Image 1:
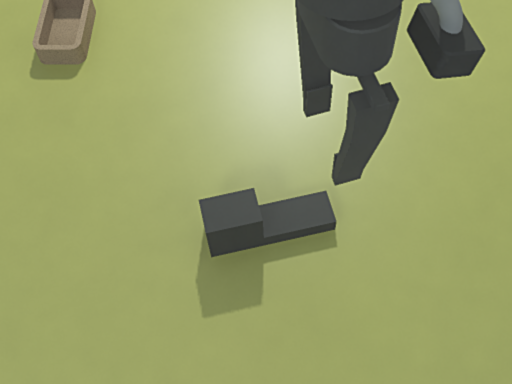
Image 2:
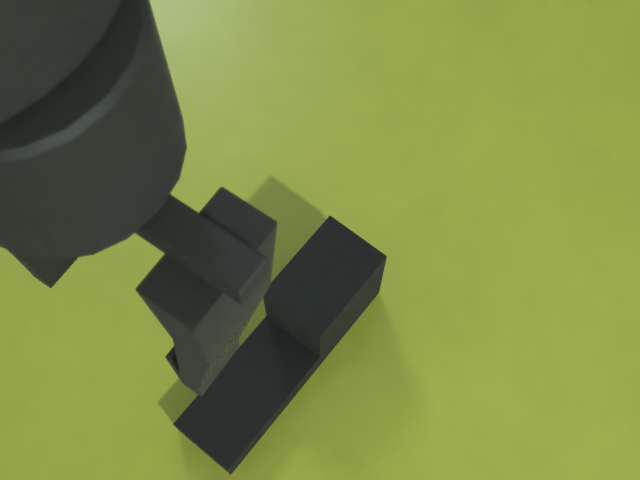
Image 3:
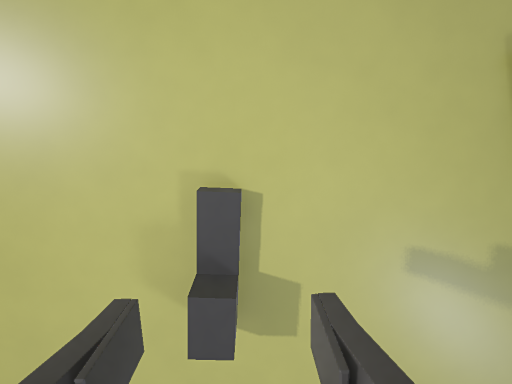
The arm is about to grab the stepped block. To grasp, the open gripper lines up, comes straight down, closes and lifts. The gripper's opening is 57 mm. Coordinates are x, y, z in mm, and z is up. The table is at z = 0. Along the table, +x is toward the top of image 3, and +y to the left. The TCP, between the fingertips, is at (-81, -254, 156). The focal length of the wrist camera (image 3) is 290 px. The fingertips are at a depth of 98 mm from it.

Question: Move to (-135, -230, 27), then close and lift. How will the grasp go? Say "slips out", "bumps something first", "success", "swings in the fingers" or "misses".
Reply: success

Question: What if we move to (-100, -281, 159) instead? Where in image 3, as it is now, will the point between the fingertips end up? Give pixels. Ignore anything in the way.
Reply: (307, 377)

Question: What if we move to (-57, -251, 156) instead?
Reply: (217, 258)

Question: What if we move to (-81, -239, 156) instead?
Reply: (184, 323)

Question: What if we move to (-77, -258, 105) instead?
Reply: (242, 250)
